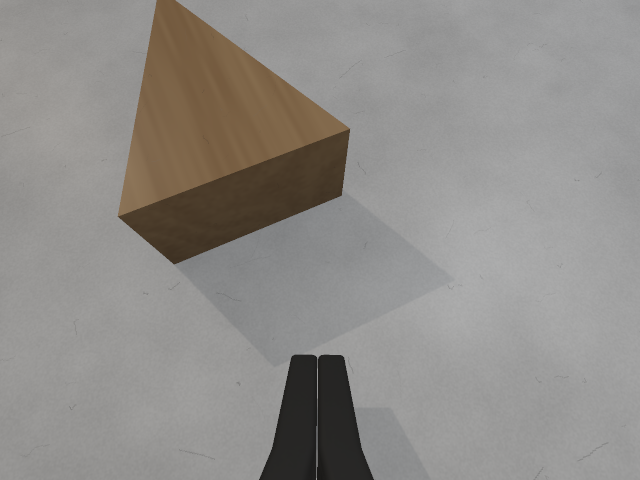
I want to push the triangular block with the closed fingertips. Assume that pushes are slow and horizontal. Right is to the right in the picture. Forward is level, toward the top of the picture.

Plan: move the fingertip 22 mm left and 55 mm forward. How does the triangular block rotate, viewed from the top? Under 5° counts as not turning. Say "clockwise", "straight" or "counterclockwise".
straight
